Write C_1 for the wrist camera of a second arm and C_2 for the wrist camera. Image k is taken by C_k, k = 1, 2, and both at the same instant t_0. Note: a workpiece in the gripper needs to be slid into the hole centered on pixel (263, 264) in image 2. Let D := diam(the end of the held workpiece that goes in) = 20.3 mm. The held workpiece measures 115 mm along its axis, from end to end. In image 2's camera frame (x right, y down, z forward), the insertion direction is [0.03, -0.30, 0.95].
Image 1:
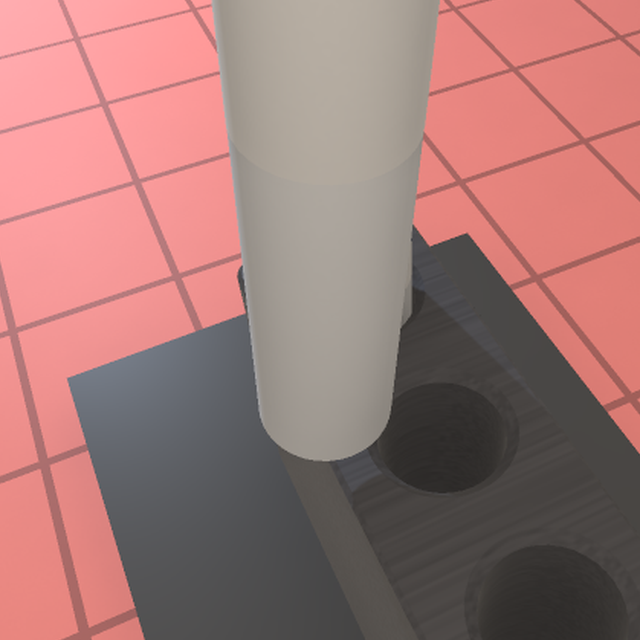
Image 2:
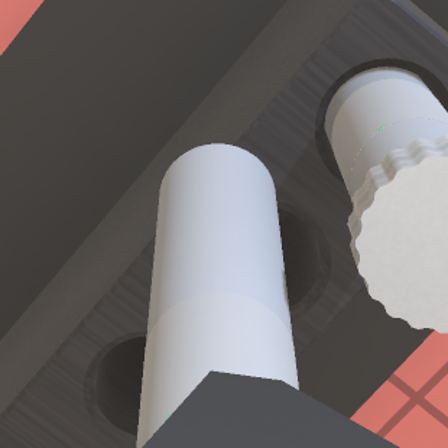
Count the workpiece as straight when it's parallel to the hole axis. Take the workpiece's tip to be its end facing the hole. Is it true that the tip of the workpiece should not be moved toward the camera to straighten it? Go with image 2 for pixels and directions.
Yes
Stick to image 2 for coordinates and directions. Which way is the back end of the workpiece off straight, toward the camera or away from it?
Away from the camera, by 6°.
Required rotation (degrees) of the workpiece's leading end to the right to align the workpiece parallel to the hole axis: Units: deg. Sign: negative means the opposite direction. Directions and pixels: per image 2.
-1
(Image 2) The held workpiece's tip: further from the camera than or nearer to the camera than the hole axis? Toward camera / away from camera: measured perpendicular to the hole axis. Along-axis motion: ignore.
Nearer
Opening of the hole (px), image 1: (441, 428)
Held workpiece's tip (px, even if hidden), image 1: (325, 405)
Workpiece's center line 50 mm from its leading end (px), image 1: (325, 164)
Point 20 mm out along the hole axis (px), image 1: (444, 353)
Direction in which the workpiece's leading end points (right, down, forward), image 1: [-0.07, 0.60, 0.80]
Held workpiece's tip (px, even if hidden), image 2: (217, 195)
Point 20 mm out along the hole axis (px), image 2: (268, 304)
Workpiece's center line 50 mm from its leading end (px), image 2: (219, 334)
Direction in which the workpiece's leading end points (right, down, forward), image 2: [0.03, -0.40, 0.92]
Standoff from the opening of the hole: 8.9 mm
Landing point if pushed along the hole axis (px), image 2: (216, 181)
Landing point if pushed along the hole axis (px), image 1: (330, 436)
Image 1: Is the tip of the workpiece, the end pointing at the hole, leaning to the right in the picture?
No
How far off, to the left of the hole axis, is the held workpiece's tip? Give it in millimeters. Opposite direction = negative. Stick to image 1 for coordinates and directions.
18.3
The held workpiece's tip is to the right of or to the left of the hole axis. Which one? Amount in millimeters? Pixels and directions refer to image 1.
Left, 18.3 mm
